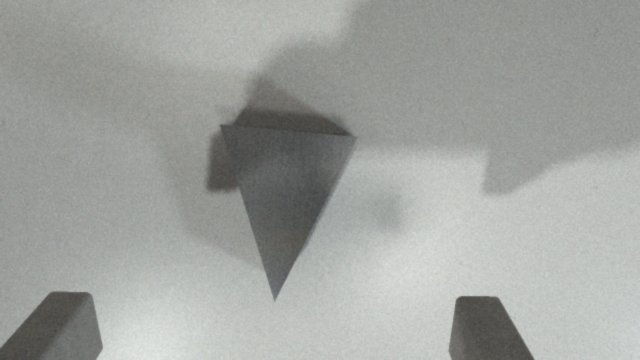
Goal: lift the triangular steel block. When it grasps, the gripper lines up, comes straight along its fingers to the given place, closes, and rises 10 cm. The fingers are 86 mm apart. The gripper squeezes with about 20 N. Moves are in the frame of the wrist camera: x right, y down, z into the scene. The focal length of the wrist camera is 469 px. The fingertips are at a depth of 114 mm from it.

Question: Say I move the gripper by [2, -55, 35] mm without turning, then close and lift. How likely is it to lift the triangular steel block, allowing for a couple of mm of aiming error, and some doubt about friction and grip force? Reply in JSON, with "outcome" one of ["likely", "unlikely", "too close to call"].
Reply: {"outcome": "likely"}

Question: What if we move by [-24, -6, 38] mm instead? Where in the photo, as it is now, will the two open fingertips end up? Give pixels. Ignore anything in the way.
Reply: [79, 267] and [344, 270]

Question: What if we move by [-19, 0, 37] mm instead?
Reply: [93, 287] and [360, 289]
